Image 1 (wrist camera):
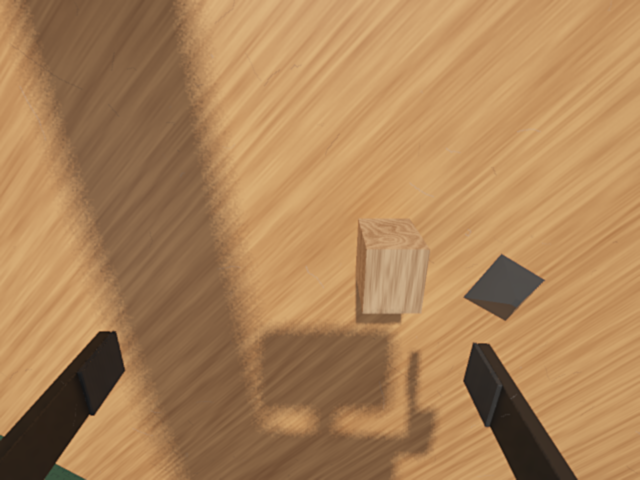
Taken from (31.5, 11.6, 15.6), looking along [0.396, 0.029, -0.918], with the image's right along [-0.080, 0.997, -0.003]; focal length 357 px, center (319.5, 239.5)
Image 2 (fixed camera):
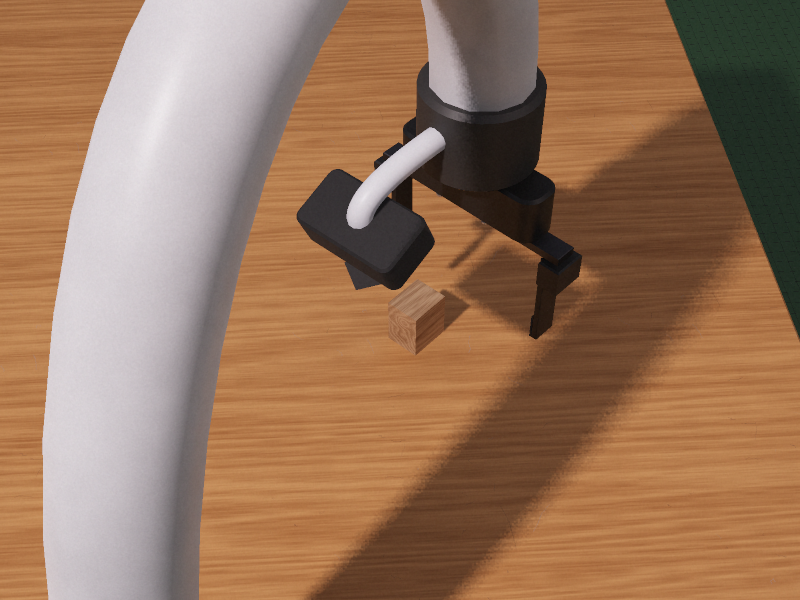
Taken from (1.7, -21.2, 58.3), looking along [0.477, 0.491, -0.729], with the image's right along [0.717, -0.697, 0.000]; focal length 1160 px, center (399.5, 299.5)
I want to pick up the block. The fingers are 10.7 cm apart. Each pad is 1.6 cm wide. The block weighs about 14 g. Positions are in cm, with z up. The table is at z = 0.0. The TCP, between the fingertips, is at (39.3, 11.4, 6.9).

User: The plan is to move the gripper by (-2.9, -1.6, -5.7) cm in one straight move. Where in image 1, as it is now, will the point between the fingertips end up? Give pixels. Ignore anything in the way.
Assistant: (269, 205)

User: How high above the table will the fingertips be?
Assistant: 1.3 cm

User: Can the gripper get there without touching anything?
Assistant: No

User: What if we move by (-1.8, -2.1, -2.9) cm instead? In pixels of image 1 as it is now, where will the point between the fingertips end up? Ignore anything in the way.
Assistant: (246, 258)

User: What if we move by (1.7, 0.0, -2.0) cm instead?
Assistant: (296, 354)

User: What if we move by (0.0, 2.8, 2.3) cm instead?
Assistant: (400, 428)

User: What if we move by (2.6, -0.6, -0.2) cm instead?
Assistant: (273, 410)

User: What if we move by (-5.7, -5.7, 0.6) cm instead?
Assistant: (57, 161)

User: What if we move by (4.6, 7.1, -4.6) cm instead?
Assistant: (443, 374)

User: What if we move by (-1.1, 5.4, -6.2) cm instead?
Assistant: (423, 251)
